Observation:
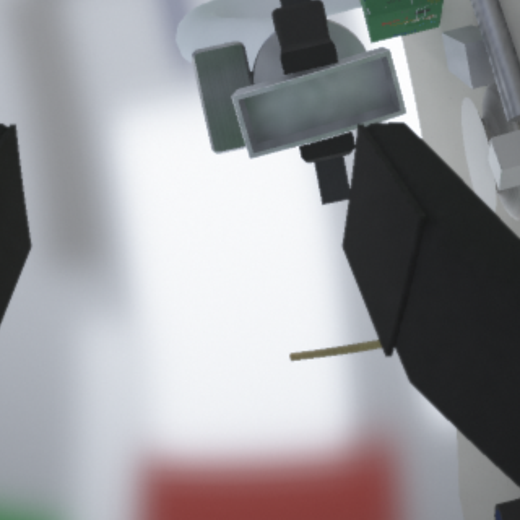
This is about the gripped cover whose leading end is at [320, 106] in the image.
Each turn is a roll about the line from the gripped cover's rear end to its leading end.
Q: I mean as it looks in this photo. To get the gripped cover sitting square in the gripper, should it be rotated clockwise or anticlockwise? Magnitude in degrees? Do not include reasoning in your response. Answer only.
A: clockwise, 3.9 deg
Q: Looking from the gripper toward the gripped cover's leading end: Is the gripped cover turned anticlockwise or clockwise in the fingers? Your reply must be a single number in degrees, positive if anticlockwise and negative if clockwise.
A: -3.9
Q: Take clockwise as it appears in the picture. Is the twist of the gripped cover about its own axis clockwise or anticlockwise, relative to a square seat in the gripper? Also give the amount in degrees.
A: anticlockwise, 3.9 deg
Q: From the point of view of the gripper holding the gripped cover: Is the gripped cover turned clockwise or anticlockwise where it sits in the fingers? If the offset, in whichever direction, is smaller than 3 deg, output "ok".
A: clockwise
